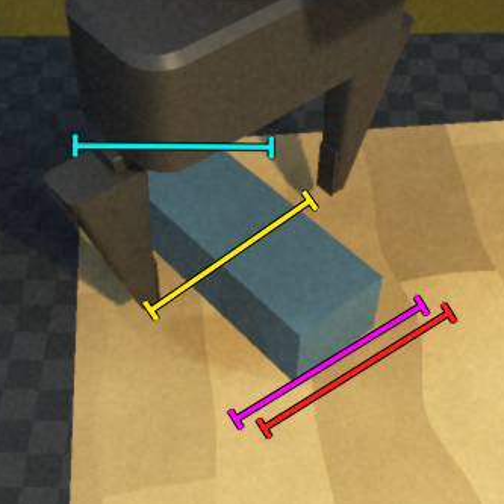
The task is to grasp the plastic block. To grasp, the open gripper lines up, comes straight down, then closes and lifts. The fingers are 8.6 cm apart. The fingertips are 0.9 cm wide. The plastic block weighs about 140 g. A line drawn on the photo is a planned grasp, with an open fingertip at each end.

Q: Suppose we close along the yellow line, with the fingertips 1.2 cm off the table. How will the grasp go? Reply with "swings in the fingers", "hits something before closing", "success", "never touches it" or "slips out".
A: success
